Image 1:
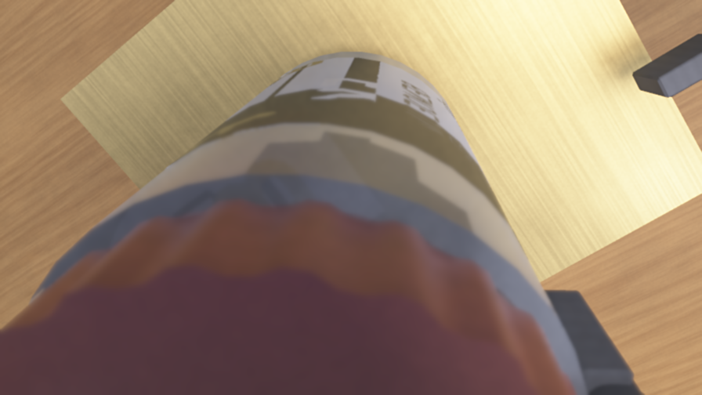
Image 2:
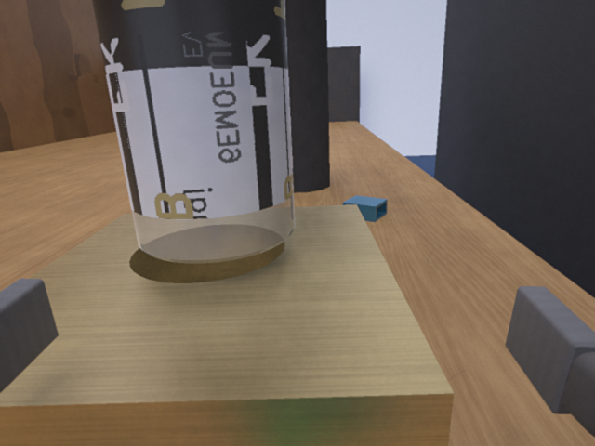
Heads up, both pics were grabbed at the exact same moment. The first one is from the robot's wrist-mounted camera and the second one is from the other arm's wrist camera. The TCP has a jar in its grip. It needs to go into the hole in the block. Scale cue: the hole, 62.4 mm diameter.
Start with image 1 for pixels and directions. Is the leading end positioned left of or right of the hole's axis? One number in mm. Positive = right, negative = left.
-1.3
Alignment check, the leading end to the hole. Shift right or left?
right
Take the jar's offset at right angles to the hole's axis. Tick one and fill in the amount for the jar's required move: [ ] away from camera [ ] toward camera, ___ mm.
Away from camera, 6.6 mm
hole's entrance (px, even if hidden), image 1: [354, 176]
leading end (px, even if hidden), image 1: [353, 162]
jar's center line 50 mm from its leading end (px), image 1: [337, 235]
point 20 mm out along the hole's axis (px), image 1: [350, 200]
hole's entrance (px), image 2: [210, 248]
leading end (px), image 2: [219, 233]
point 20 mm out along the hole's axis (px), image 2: [204, 201]
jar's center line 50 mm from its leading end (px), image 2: [204, 102]
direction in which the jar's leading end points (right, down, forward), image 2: [0.04, 0.95, 0.32]
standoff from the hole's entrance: 7.6 mm
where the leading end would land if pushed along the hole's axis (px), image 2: [221, 251]
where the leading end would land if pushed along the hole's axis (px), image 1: [354, 154]
